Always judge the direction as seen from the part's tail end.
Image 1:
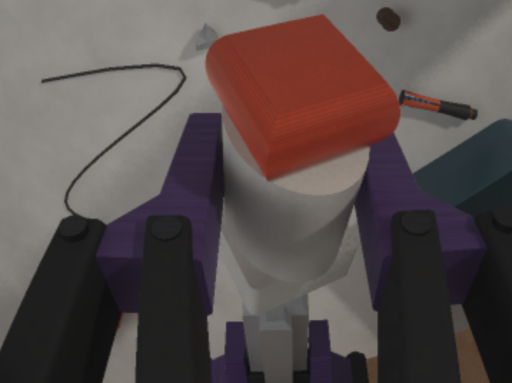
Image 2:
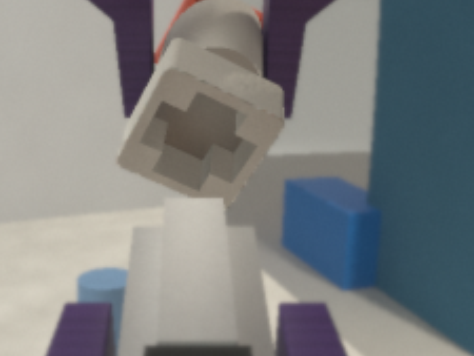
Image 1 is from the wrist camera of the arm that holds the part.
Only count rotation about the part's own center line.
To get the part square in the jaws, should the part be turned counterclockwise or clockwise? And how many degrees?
26° clockwise
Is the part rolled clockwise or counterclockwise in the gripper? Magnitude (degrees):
26° counterclockwise
